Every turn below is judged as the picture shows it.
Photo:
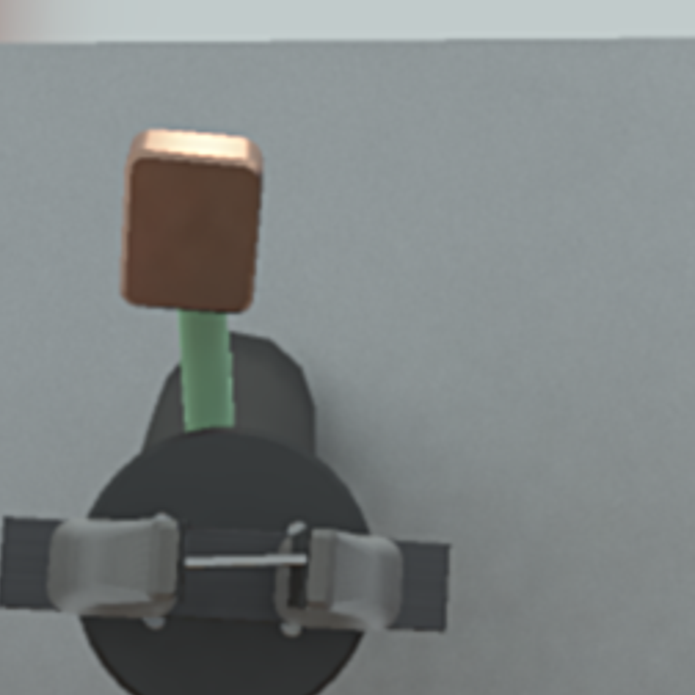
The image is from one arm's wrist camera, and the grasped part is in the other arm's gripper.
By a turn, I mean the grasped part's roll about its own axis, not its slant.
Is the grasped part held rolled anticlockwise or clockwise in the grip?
anticlockwise
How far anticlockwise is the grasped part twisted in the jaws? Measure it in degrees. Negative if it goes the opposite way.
4.9
